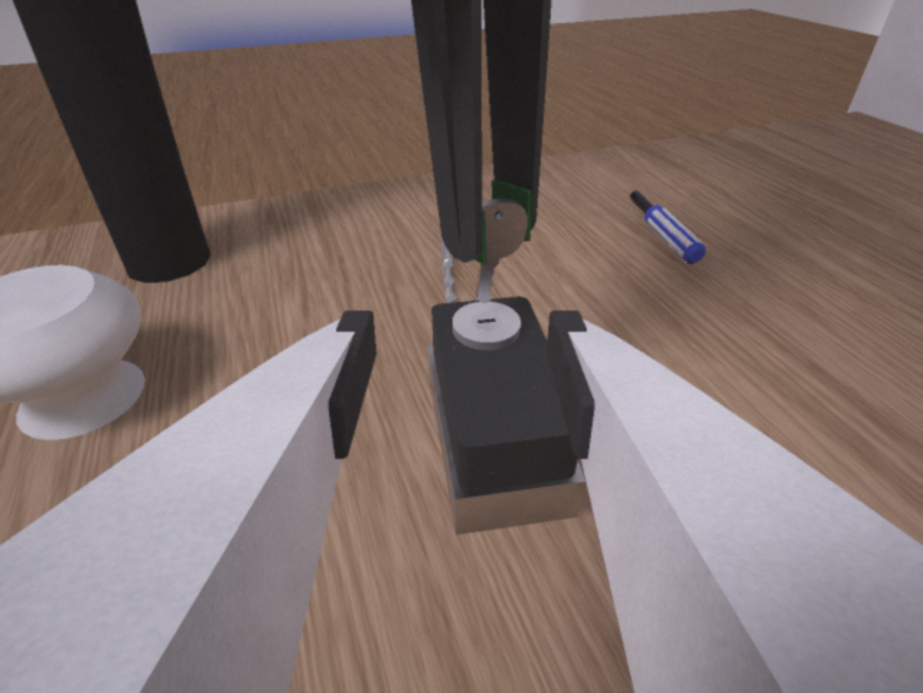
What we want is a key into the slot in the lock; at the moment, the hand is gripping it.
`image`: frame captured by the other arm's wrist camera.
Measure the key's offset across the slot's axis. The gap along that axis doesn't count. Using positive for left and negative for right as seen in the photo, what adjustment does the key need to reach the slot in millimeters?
-1.2 mm
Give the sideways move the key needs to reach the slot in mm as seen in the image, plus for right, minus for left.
+1.2 mm
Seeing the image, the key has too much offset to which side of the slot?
The left
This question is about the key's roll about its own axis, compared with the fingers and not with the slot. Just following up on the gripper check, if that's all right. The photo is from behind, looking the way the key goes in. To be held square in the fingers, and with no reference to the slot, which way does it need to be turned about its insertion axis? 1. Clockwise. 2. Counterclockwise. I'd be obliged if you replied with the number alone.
2
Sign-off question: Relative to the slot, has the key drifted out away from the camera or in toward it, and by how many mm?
Out away from the camera, 5.0 mm
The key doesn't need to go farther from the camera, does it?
No, it doesn't.
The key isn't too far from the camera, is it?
Yes, it is.
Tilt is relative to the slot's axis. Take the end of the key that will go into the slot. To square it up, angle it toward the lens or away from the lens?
Toward the lens
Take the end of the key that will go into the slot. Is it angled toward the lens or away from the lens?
Away from the lens
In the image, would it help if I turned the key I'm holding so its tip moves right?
Yes
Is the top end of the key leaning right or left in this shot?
Right.
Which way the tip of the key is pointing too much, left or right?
It points too much to the left.
